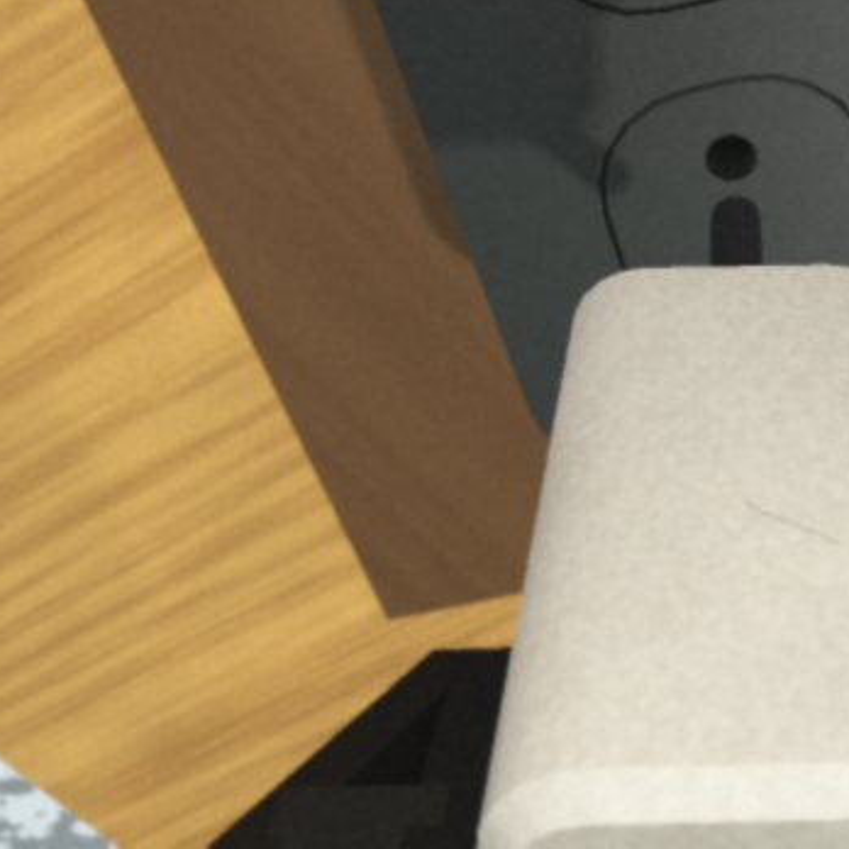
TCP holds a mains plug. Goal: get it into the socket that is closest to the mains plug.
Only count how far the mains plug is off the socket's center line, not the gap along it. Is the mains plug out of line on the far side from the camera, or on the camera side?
On the camera side, 5 mm.

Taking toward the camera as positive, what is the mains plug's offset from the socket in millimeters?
5 mm

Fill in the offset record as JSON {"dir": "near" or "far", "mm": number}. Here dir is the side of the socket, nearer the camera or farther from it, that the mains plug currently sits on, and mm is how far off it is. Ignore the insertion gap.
{"dir": "near", "mm": 5}

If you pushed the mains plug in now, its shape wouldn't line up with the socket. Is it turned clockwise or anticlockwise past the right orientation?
It's turned clockwise past it.

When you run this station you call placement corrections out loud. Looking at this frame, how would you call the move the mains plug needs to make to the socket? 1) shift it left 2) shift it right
2

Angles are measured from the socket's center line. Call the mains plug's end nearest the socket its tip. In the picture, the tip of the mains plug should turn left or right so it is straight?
left
